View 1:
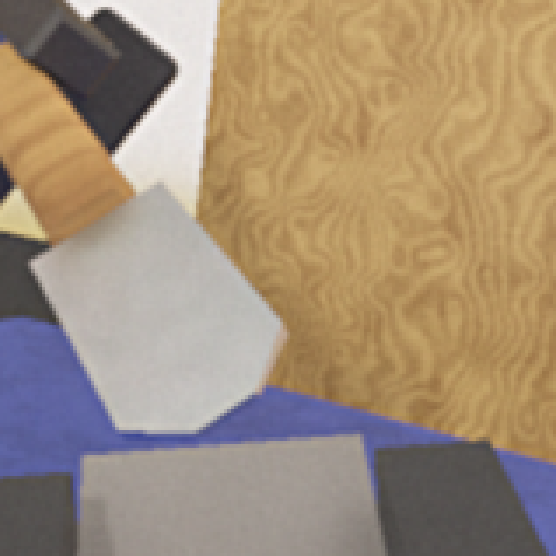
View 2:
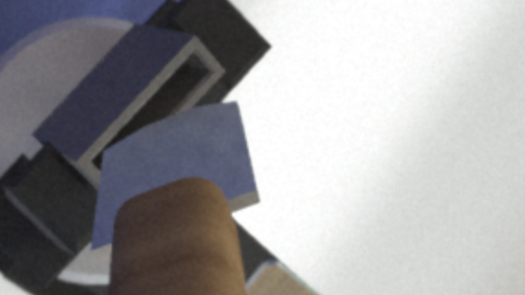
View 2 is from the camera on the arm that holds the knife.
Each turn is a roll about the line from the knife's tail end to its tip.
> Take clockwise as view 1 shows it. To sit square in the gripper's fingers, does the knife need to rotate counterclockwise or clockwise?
counterclockwise
